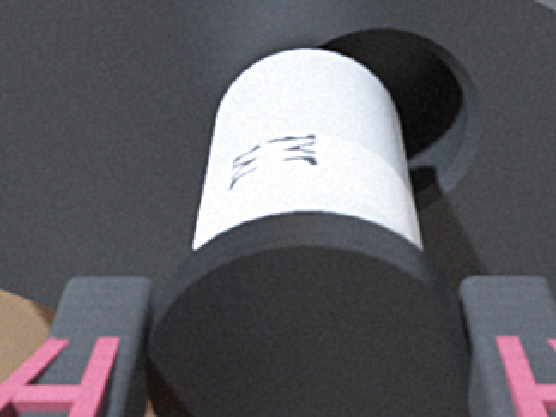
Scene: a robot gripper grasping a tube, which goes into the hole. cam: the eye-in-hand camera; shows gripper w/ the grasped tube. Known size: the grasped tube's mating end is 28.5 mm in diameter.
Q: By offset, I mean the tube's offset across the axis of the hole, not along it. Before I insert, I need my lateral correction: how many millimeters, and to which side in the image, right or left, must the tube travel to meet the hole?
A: 10.8 mm, right
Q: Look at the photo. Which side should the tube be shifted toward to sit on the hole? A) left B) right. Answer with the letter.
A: B
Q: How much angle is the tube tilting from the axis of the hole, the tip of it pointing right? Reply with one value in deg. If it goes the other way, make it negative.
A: +1
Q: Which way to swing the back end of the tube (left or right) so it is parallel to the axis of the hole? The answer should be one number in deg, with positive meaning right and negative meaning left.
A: +1
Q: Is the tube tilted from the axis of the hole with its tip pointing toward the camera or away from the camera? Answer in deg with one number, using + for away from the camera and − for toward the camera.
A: +1
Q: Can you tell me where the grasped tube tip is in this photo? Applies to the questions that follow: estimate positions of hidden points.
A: (307, 135)
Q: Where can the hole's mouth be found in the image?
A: (376, 130)
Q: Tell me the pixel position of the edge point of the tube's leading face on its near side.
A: (297, 57)
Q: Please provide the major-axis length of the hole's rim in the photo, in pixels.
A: 186 px
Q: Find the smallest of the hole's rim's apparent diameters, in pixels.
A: 167 px
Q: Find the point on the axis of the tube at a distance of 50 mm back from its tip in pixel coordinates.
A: (307, 323)
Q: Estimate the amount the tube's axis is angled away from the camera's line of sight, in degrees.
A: 25°
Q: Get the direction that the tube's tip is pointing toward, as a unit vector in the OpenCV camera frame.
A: [0.00, -0.56, 0.83]
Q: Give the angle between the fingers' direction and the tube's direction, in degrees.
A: 0°
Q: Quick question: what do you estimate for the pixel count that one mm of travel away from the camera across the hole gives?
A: 5.8
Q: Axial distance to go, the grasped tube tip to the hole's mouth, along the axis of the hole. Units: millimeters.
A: 1.3 mm
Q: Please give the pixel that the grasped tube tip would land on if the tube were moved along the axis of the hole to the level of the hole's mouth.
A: (307, 131)
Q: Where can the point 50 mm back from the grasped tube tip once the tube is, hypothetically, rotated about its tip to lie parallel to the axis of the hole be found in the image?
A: (316, 328)
